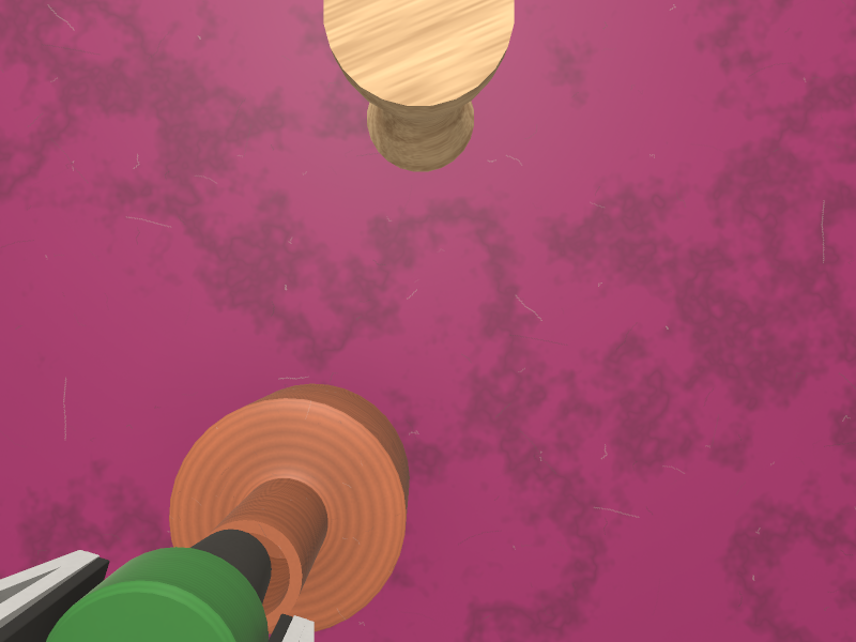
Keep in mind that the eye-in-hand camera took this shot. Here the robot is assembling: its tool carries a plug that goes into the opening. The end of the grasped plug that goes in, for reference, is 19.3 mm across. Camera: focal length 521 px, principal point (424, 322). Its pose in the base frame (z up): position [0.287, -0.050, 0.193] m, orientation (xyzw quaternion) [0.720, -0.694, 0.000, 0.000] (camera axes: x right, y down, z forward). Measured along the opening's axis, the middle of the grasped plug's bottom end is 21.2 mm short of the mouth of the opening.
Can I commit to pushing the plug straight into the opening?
Not yet. Move the plug 4.5 mm to the left and 11.7 mm toward the bottom of the picture. Then guide it straight in.
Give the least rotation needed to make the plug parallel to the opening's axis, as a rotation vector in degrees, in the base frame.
[0, 0, 0]
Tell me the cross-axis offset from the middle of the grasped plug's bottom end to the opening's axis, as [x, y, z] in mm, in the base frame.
[-11.8, 4.0, 0.0]
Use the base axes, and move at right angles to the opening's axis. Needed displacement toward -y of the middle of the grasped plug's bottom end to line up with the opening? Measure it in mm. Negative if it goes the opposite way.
-4.0
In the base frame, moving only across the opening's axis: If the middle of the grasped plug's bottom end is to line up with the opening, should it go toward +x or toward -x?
-x
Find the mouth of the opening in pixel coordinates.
(245, 576)
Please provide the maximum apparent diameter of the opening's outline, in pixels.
88
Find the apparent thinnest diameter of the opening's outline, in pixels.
87
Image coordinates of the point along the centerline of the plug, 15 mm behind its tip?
(196, 614)
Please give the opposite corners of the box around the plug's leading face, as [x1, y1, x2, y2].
[190, 529, 271, 610]
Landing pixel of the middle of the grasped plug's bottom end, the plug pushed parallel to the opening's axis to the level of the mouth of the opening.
(265, 525)
